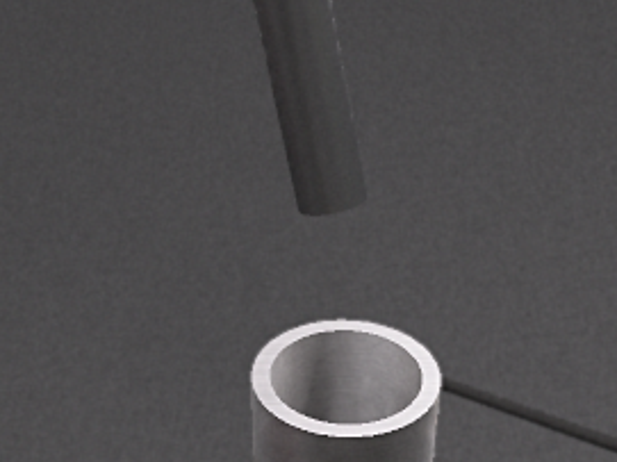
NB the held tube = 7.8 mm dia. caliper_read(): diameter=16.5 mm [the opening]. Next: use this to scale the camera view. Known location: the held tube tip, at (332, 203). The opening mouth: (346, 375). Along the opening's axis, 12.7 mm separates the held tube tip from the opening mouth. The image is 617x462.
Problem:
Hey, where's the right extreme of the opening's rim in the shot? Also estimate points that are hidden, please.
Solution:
(422, 377)
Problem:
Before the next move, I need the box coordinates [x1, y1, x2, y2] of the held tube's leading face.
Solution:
[298, 191, 367, 215]
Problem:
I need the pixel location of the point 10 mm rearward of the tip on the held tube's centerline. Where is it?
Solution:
(314, 113)
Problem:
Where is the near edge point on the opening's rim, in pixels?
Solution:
(345, 424)
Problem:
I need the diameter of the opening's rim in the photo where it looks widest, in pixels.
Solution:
153
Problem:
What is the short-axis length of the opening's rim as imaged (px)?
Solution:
94
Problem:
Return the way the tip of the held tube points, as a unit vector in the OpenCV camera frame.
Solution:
[0.19, 0.88, 0.45]
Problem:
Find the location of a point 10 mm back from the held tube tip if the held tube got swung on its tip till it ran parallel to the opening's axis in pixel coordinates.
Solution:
(335, 119)
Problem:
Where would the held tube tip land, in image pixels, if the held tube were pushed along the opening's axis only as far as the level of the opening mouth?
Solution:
(330, 298)
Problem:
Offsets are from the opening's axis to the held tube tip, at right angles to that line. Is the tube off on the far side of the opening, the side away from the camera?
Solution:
Yes
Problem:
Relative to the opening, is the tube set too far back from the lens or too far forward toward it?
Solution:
Too far back from the lens, 14.4 mm.
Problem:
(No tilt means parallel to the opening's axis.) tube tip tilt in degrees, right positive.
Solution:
12.7
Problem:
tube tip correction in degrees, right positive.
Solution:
-12.7
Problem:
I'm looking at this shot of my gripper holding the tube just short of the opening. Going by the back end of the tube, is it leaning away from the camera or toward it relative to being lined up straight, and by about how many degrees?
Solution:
Away from the camera, 12.6°
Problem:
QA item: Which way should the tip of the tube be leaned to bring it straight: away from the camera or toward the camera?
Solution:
The tip should be leaned 12.6° away from the camera.
